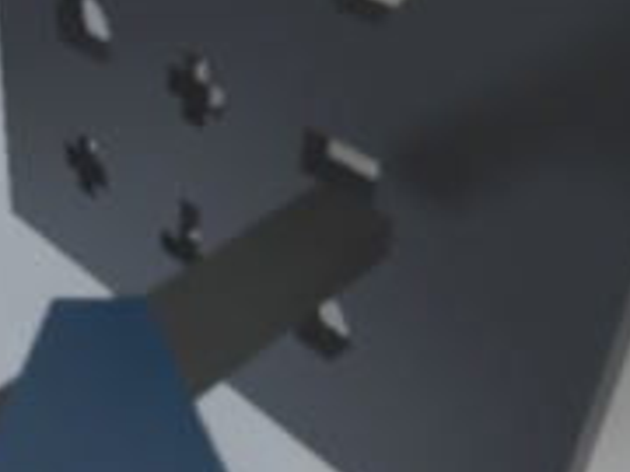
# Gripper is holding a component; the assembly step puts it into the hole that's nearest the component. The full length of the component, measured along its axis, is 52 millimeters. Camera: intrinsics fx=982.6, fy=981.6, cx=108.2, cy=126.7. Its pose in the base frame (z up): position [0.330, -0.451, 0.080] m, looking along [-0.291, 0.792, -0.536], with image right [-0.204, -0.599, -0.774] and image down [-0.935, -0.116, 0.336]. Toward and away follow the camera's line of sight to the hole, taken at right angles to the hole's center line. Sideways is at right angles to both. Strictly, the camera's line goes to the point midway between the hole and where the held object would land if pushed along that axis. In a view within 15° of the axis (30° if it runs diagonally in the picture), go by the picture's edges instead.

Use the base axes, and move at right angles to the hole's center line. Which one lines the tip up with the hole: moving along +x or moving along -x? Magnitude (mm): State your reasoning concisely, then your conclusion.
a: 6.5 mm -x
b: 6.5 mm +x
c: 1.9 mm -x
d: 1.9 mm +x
Move down in the image ≈ -4.3 mm, along [-0.85, -0.53, 0.00]
Move farther from the camera ≈ 3.3 mm, along [-0.53, 0.85, 0.00]
x: -4.3 × -0.85 + 3.3 × -0.53 = 1.9 mm
=> d
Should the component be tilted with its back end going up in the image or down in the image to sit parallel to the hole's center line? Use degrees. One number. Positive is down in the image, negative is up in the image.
-3
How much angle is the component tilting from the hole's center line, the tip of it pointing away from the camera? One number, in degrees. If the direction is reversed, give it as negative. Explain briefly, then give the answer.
If it were straight, the component would be seen about 47° from end-on
It's seen about 45° from end-on
Its back end leans 47 - 45 = 2° closer to the camera, so its tip points farther from the camera
=> +2
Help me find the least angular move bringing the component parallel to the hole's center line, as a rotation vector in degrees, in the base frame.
[-3, 1, 0]
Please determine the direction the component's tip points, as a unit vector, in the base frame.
[0.02, 0.06, -1.00]
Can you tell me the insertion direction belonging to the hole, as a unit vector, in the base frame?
[0.00, 0.00, -1.00]
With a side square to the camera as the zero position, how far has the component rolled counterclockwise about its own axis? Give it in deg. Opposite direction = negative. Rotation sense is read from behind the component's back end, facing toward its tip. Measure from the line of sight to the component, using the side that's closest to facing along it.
+35
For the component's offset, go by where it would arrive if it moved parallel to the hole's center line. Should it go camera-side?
No.
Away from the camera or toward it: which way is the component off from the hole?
toward
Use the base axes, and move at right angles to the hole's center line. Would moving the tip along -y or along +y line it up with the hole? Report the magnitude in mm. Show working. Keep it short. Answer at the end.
Move down in the image ≈ -4.3 mm, along [-0.85, -0.53, 0.00]
Move farther from the camera ≈ 3.3 mm, along [-0.53, 0.85, 0.00]
y: -4.3 × -0.53 + 3.3 × 0.85 = 5.1 mm
=> +y, 5.1 mm
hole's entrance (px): (336, 167)
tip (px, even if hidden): (356, 216)
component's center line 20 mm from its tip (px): (187, 334)
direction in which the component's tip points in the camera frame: [0.74, -0.36, 0.58]
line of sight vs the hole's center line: 47°
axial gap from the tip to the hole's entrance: 4.0 mm
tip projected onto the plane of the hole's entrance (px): (387, 197)
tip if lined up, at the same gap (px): (305, 184)
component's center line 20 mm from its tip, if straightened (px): (174, 325)
